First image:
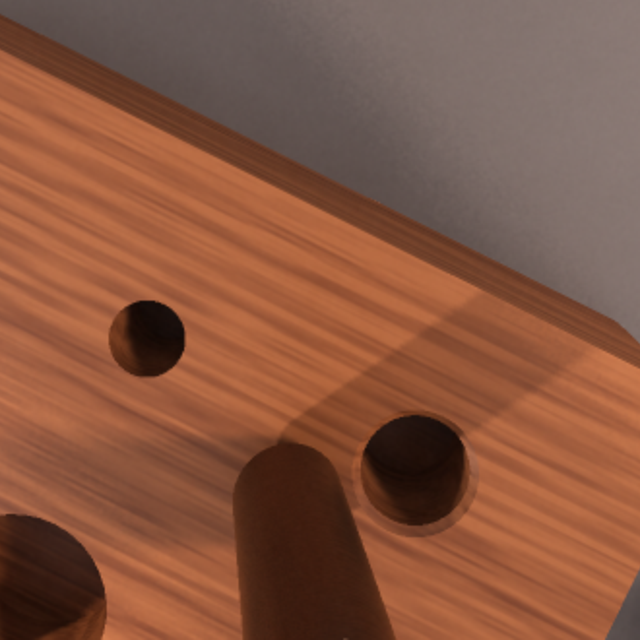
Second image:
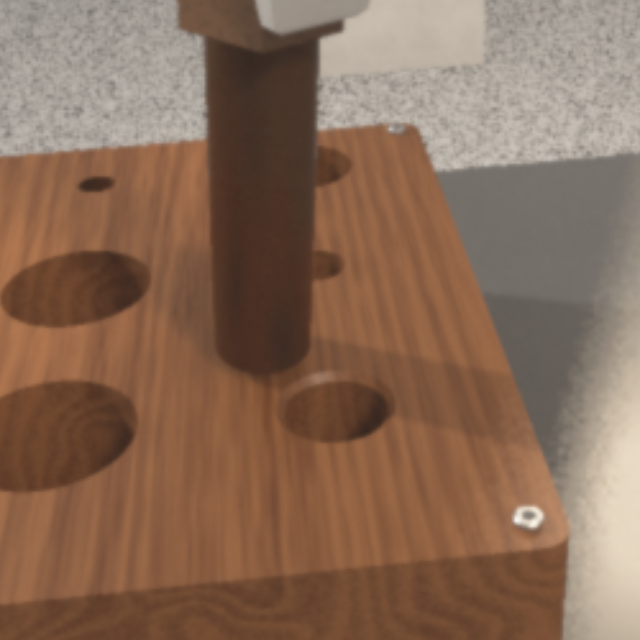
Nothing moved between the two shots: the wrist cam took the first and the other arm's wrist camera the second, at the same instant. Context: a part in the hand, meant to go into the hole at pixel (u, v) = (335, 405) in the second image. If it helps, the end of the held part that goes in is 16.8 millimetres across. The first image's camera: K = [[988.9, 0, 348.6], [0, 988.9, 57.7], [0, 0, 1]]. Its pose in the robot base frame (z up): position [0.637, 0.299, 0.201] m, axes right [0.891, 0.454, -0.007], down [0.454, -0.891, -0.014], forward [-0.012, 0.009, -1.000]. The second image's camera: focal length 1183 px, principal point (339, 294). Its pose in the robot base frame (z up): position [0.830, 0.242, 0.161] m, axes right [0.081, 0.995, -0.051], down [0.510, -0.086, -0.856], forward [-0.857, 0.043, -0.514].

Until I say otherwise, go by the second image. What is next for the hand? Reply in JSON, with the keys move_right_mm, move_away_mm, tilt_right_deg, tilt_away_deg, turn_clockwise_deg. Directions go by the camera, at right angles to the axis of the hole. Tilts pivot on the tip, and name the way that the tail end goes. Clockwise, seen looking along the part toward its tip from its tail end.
{"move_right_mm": 11.3, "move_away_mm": -16.3, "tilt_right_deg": -5, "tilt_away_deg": 8, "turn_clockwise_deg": 0}

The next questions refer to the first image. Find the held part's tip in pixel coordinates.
(287, 498)

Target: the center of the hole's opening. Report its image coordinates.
(415, 473)

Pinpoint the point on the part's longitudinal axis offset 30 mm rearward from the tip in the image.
(309, 601)

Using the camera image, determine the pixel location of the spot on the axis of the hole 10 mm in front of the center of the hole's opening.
(419, 501)

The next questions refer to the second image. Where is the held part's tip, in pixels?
(262, 341)

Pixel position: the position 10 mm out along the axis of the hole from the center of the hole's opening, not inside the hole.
(332, 354)

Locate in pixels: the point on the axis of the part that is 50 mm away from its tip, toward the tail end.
(262, 83)

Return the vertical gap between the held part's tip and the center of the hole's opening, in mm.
3 mm

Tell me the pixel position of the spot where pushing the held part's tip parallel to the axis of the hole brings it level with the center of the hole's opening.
(264, 355)

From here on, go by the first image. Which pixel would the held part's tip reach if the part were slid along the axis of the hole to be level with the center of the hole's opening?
(289, 490)
